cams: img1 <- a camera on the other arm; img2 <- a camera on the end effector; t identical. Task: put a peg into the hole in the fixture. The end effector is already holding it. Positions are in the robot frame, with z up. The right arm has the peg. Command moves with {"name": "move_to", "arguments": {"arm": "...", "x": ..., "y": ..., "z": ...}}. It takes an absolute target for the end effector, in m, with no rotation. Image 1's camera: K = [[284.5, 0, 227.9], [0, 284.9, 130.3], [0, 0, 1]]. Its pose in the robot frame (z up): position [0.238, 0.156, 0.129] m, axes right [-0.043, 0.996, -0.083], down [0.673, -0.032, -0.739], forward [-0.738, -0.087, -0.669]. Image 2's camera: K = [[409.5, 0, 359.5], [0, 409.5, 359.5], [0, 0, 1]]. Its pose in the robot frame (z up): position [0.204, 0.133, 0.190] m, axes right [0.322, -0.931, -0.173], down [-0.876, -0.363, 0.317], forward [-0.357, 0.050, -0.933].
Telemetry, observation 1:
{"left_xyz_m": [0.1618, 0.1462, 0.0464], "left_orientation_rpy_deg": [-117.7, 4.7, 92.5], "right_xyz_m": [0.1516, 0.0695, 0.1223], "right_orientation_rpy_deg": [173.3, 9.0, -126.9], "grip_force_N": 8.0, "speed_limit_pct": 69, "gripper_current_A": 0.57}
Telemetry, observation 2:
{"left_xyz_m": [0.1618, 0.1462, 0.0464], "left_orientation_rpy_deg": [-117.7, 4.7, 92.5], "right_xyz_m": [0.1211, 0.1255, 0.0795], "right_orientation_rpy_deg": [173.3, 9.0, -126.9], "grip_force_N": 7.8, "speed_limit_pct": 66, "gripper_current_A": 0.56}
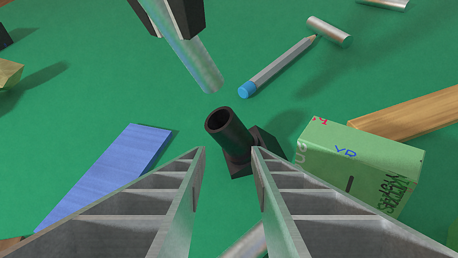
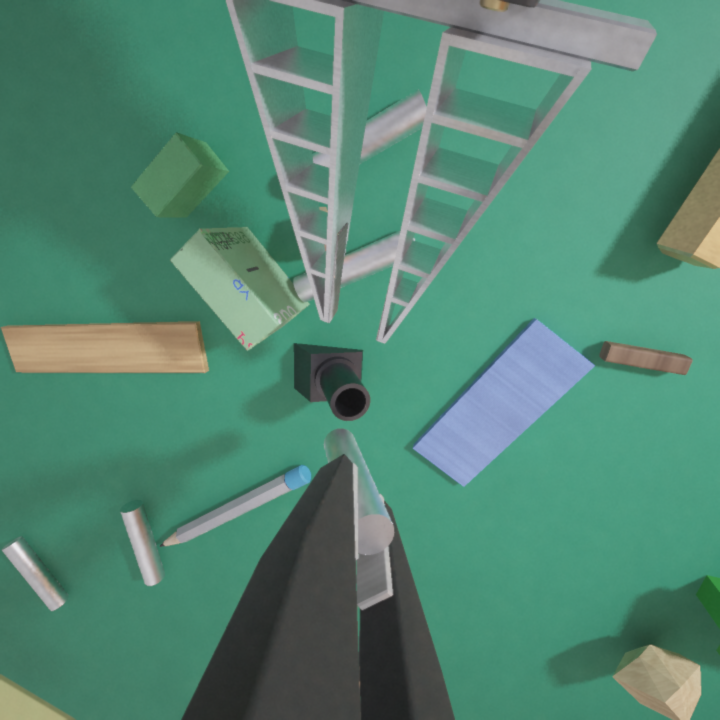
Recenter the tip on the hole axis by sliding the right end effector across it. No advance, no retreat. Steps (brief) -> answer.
Now at [0.1211, 0.1255, 0.0795]
Move by [0.0129, -0.0030, -0.0031]
x: 0.1211 + 0.0129 = 0.1340
y: 0.1255 - 0.0030 = 0.1225
z: 0.0795 - 0.0031 = 0.0764
So: {"name": "move_to", "arguments": {"arm": "right", "x": 0.1340, "y": 0.1225, "z": 0.0764}}
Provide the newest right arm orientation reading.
[173.3, 9.0, -126.9]
